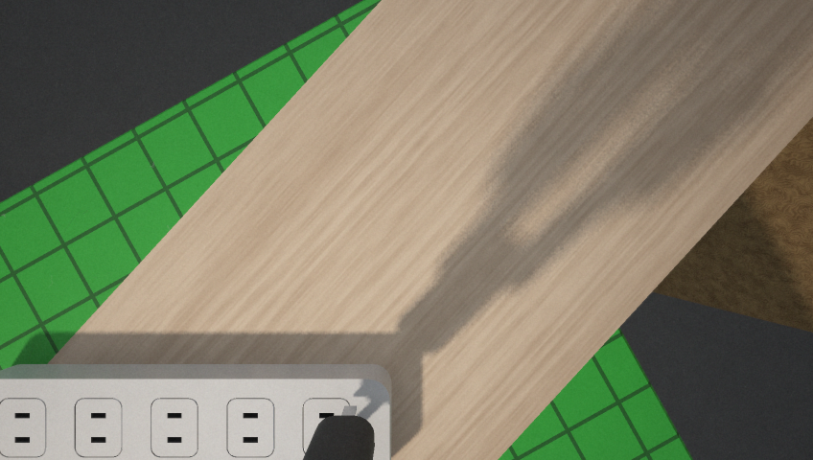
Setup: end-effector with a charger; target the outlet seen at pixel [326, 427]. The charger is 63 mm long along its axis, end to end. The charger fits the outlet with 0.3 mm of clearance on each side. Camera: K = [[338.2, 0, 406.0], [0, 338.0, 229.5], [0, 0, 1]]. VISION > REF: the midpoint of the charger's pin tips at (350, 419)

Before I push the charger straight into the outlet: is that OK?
Not yet. Move the charger 10 mm left and 11 mm away from the camera. Then push it straight in.

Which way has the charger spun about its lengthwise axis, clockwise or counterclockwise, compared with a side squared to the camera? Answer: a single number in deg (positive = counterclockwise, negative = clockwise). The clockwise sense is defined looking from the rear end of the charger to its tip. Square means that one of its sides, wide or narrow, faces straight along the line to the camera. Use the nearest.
16
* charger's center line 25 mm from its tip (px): (341, 452)
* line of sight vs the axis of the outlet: 32°
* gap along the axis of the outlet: 4 mm
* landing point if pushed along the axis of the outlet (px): (352, 415)
